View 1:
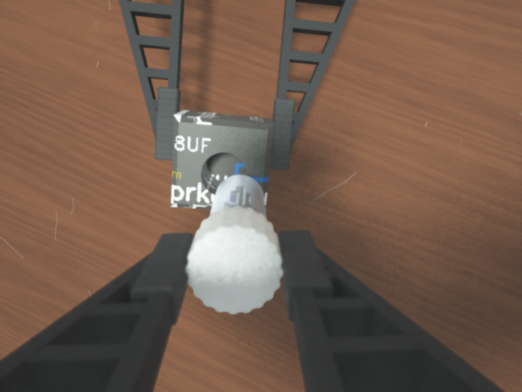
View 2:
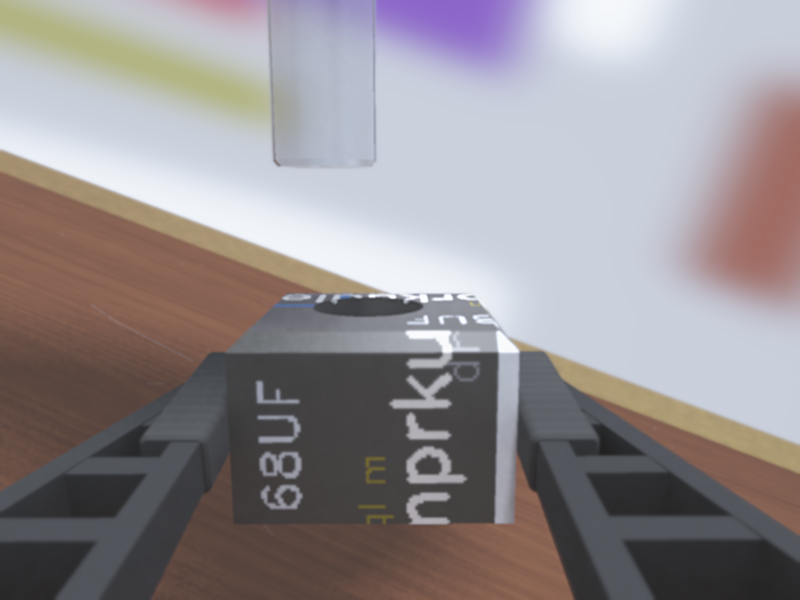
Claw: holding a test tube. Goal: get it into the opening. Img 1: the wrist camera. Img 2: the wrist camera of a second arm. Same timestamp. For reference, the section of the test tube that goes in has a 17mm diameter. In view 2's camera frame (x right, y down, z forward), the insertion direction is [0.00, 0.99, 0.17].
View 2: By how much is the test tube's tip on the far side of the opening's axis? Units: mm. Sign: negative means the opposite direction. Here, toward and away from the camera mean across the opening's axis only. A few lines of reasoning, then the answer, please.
View 2: tip at (325, 167), opening at (368, 306)
View 1: tip at (239, 197), opening at (224, 175)
Let g be the gap along the axis, d the offset away from view 2's camera, and s the offset to the right in view 2
s ≈ -6.8 mm
In view 2 it looks 23.0 mm out along the axis: 0.98 g + 0.18 d + 0.01 s = 23.0
In view 1 it looks 6.3 mm out along the axis: 0.23 g + 0.94 d + 0.24 s = 6.3
Solving: g = 23.0 mm, d = 2.8 mm
Answer: 2.8
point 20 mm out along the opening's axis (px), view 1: (220, 187)
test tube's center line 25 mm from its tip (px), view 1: (238, 221)
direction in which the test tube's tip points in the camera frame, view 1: [-0.03, -0.27, 0.96]
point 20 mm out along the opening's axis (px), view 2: (367, 184)
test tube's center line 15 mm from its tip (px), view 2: (323, 71)
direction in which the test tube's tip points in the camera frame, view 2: [0.00, 0.99, 0.17]
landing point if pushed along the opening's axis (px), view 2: (328, 303)
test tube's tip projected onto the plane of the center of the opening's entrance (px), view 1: (240, 182)
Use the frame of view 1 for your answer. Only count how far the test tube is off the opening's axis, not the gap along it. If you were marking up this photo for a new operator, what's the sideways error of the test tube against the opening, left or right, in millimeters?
Right, 6.7 mm
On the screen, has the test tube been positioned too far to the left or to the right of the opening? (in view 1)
It has been positioned too far to the right.
